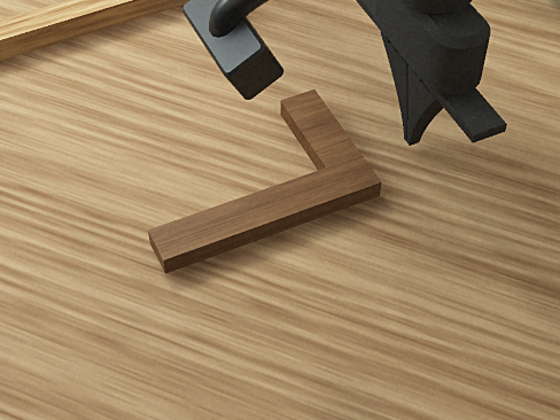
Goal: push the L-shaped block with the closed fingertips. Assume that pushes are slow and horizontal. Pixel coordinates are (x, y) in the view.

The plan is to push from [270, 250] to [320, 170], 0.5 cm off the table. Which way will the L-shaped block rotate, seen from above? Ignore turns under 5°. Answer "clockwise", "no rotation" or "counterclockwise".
counterclockwise
